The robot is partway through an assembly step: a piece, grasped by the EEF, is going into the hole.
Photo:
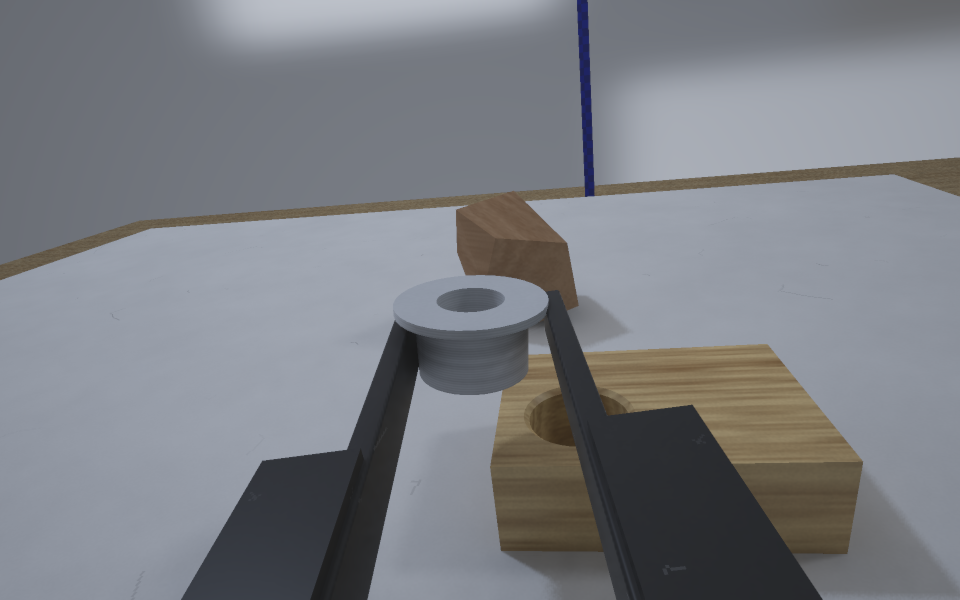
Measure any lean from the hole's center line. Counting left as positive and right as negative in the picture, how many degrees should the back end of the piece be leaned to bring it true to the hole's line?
4°
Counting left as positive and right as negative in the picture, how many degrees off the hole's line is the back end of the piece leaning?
-4°
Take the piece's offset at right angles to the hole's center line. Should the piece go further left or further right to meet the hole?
right
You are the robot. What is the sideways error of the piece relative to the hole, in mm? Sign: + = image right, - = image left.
-24.8 mm
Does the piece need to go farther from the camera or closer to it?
Farther from the camera, by 9.8 mm.
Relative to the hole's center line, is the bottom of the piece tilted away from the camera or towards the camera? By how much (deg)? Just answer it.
0 degrees
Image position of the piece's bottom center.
(474, 367)
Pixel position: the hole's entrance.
(578, 413)
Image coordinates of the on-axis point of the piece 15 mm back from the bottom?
(471, 308)
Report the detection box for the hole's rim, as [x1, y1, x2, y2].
[529, 387, 629, 442]
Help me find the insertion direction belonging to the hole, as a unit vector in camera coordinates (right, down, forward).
[0.11, 0.92, 0.36]
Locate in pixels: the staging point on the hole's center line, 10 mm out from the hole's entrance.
(576, 379)
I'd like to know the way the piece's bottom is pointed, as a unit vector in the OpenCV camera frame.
[0.04, 0.93, 0.36]
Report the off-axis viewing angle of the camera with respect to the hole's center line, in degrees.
57 degrees
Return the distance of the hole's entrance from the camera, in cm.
15.0 cm
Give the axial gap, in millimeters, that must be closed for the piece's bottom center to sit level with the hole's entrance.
21.3 mm
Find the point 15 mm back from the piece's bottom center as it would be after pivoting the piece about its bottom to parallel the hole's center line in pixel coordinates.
(466, 308)
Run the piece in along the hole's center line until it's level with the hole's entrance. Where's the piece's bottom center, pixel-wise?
(483, 442)
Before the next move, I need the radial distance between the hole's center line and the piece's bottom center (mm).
26.7 mm
